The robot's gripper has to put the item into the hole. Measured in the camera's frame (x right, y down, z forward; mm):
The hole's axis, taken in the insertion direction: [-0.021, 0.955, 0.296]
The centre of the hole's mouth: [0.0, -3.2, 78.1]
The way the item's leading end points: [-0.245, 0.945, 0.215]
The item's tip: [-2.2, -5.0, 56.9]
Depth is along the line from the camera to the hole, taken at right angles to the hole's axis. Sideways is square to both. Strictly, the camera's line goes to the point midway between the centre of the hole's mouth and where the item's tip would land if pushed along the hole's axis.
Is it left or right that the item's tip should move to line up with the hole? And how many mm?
right, 2.6 mm

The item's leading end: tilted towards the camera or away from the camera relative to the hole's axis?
towards

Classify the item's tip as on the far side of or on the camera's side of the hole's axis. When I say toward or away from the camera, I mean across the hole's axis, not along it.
camera's side

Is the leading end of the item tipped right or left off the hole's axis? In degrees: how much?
left, 13°
